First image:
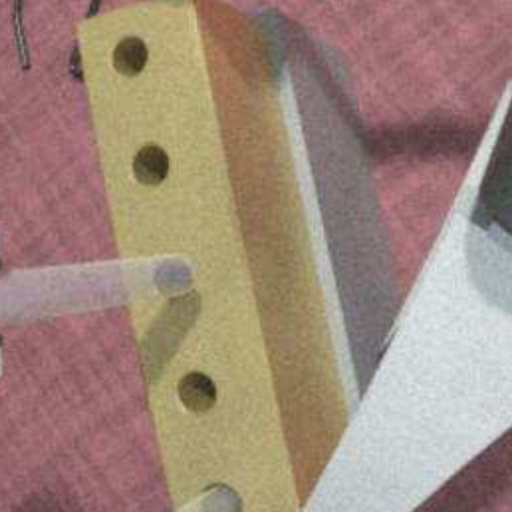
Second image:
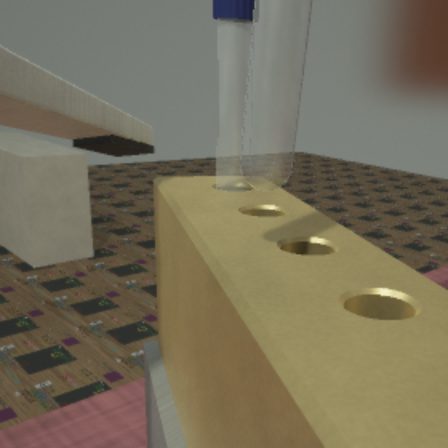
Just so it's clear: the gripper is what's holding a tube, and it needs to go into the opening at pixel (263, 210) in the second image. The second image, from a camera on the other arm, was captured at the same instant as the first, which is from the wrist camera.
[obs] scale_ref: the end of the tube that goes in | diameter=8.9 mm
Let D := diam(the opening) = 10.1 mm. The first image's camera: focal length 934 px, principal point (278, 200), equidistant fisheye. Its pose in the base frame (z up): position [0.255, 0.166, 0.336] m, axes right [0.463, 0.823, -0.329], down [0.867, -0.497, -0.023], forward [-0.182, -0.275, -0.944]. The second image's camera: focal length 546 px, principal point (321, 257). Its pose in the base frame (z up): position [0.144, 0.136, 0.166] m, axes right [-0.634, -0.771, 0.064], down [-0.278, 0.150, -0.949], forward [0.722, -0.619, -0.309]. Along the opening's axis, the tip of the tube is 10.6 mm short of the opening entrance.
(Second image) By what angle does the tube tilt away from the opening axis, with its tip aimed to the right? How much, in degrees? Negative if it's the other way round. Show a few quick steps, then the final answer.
Tip at (263, 190)
20 mm back along its center line: (276, 68)
If it were straight, that would be at (267, 67)
The difference has a component of 9.3 px to the right
At about 6.23 px/mm, that's 9.3 / 6.23 = 1.5 mm
Its back end leans asin(1.5 / 20) = 4° that way, so its tip points to the left
Answer: -4
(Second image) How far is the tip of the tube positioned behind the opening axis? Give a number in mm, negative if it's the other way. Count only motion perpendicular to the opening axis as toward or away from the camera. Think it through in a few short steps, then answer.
The second image: tip at (263, 190), opening at (263, 210)
The first image: tip at (186, 273), opening at (195, 393)
Let g be the gap along the axis, d the offset away from the second image's camera, and s the offset to the right in the second image
s ≈ -0.2 mm
In the second image it looks 3.5 mm out along the axis: 0.97 g + 0.23 d = 3.5
In the first image it looks -25.5 mm across the axis (down is positive): 0.88 d - 0.48 s = -25.5
Solving: g = 10.5 mm, d = -29.1 mm
Answer: -29.1
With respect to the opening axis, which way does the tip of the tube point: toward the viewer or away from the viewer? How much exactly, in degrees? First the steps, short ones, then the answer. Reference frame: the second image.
If it were straight, the tube would be seen about 79° from end-on
It's seen about 80° from end-on
Its back end leans 80 - 79 = 1° away from the viewer, so its tip points toward the viewer
Answer: toward, 1°
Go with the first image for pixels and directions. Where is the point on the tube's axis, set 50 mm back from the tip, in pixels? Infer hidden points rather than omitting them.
(49, 292)
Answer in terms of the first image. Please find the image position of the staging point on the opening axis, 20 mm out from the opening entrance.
(158, 408)
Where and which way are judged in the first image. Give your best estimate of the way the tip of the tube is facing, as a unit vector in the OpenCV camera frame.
[0.40, 0.00, 0.92]
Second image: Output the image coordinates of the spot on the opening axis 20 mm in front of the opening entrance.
(266, 120)
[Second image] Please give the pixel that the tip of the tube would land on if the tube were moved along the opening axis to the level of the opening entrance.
(261, 248)
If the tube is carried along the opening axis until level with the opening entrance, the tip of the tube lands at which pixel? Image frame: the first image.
(205, 271)
